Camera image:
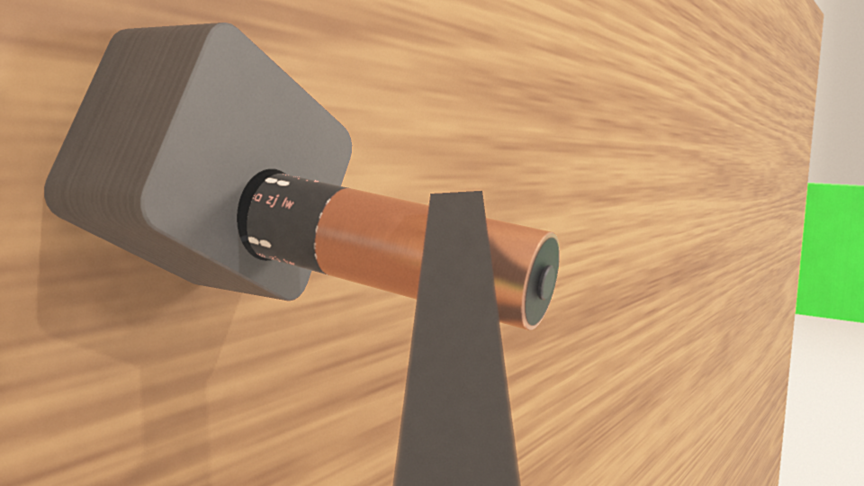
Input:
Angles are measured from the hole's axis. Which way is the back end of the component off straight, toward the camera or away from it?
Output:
Away from the camera, by 6°.
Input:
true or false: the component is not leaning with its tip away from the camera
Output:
true
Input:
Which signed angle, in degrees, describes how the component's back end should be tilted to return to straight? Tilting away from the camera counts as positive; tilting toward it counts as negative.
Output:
-6°
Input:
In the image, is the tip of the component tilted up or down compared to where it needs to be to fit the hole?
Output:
up
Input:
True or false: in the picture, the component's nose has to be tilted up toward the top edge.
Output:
False
